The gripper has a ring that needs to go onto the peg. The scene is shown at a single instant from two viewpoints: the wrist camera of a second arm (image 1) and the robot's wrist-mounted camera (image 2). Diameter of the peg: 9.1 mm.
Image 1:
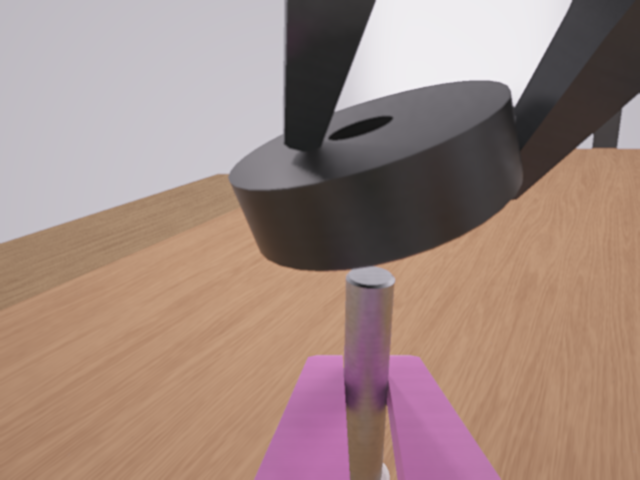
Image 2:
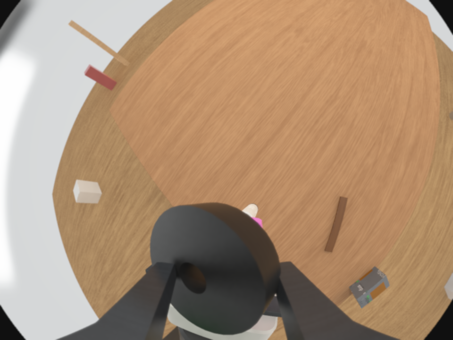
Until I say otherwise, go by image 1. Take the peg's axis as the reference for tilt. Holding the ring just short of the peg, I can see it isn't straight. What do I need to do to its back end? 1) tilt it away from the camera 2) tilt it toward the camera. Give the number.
1

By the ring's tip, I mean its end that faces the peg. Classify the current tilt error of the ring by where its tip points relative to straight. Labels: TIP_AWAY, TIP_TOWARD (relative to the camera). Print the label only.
TIP_AWAY

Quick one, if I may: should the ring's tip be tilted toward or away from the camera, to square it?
Toward

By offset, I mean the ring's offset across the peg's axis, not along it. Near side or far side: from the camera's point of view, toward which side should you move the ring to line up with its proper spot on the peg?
Far side

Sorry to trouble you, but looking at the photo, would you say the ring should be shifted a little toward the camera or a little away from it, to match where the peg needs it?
away

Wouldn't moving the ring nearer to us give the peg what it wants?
No

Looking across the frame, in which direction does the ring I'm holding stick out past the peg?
To the right.

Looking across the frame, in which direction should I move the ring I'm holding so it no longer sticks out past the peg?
To the left.

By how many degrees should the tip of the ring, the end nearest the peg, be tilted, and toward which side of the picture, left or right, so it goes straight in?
17° to the left
